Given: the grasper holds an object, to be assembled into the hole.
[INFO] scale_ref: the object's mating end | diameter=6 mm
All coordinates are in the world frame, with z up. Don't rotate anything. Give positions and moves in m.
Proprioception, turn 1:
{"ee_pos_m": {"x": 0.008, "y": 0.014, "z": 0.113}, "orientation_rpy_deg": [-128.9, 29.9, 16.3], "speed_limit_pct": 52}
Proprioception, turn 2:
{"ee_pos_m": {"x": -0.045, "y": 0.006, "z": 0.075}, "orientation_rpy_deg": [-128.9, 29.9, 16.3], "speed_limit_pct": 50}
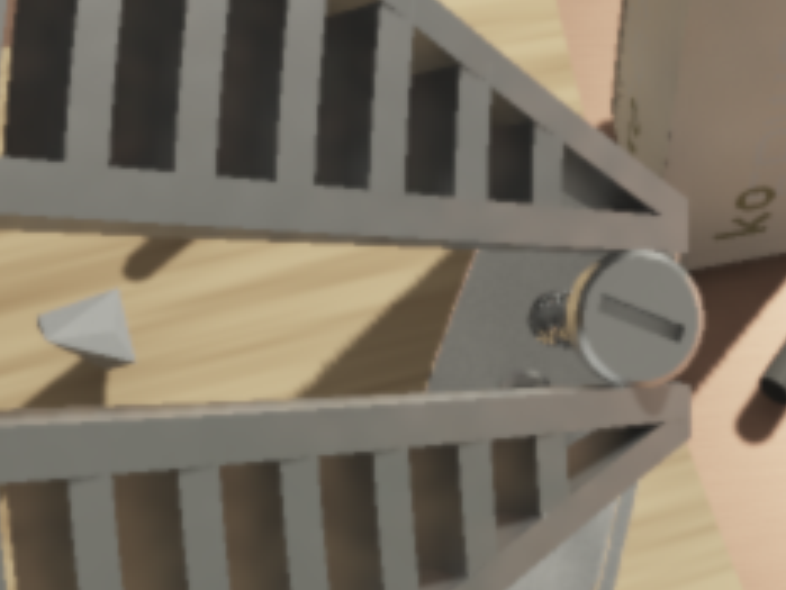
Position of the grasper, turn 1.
{"x": 0.008, "y": 0.014, "z": 0.113}

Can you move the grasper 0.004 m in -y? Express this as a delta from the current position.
{"x": 0.000, "y": -0.004, "z": 0.000}

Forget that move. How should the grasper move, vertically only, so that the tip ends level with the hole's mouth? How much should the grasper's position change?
{"x": 0.000, "y": 0.000, "z": -0.018}
